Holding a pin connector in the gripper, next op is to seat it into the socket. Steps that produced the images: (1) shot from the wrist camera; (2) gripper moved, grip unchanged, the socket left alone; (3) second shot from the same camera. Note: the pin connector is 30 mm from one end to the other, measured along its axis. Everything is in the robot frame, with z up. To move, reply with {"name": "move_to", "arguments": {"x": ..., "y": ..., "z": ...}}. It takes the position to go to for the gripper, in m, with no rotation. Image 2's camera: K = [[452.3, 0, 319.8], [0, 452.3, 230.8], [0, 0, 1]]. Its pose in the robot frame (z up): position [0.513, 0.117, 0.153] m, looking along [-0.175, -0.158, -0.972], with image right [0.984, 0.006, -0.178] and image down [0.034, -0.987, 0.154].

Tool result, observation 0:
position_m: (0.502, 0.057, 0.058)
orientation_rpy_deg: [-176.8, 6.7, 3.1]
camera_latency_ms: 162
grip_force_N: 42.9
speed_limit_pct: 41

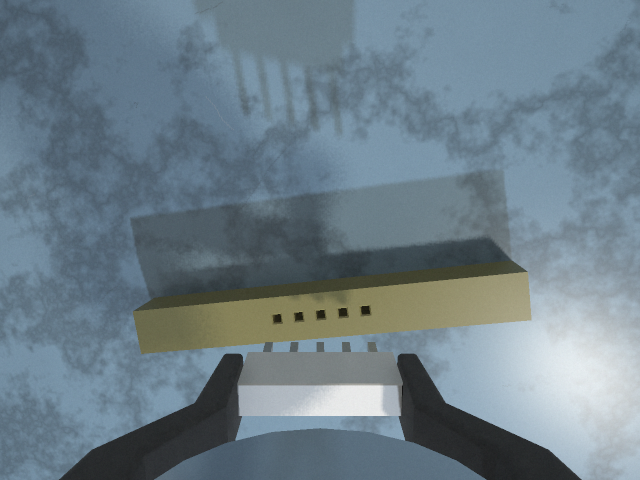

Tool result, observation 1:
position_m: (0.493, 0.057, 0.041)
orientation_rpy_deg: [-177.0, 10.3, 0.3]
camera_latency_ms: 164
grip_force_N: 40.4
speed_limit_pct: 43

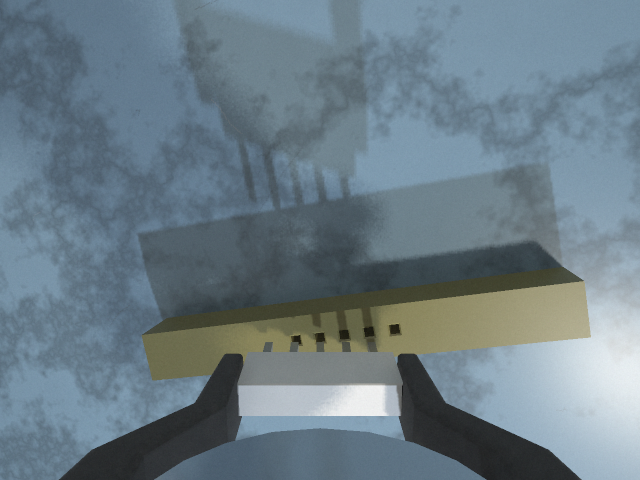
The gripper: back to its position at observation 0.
{"name": "move_to", "arguments": {"x": 0.502, "y": 0.057, "z": 0.058}}
